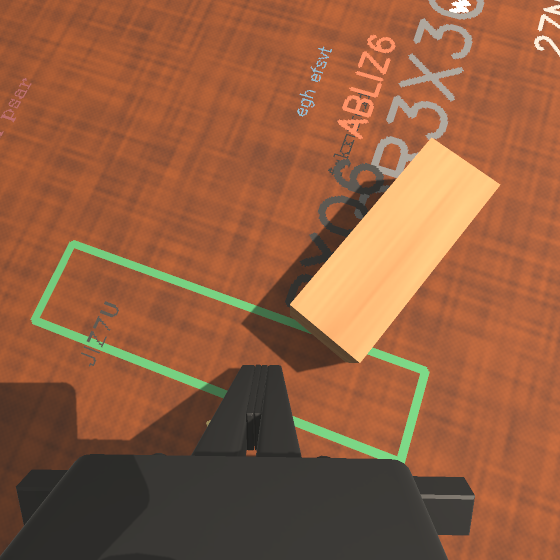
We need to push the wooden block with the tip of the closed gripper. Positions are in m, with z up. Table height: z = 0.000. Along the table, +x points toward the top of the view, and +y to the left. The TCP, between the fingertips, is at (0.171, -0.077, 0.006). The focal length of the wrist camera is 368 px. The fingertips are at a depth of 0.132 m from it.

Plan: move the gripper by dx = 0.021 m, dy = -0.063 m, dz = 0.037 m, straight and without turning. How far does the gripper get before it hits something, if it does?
About 0.022 m

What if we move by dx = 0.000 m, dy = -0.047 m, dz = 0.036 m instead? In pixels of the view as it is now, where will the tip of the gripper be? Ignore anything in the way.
(430, 386)

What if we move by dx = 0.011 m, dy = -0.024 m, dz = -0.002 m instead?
(327, 348)

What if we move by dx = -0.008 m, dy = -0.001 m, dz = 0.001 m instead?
(263, 402)
